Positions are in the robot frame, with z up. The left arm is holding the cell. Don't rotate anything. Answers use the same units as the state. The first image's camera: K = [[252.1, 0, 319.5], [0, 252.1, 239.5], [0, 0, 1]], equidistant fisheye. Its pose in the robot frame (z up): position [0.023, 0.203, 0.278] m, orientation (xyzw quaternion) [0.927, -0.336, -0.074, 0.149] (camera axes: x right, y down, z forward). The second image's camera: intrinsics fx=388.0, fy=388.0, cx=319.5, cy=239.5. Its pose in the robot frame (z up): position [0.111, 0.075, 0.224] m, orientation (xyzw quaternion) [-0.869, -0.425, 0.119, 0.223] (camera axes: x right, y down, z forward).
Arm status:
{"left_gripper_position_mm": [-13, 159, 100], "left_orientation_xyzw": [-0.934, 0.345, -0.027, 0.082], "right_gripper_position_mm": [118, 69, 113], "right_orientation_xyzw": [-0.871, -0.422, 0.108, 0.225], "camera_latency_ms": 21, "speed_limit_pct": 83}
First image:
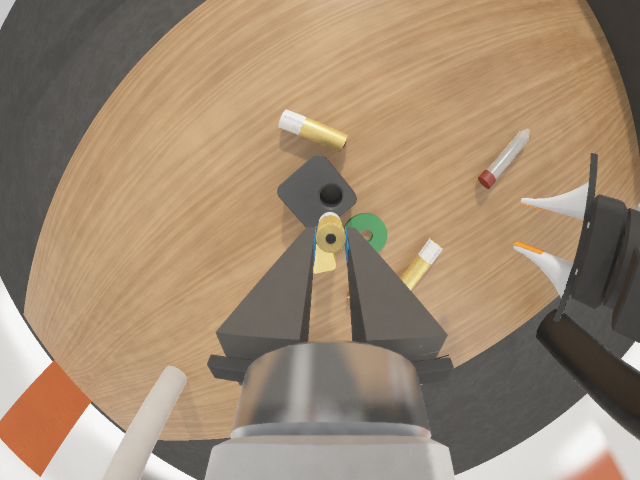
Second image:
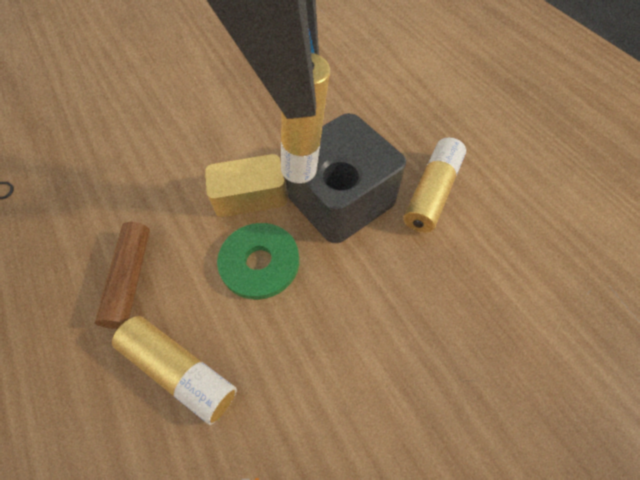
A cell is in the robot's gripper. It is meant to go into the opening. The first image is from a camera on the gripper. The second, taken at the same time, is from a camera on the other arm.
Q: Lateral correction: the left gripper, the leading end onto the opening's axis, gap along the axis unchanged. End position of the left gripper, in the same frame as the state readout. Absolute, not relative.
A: [4, 178, 100]
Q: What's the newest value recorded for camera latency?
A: 21 ms
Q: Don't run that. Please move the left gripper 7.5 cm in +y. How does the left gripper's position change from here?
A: [0, 75, 0]
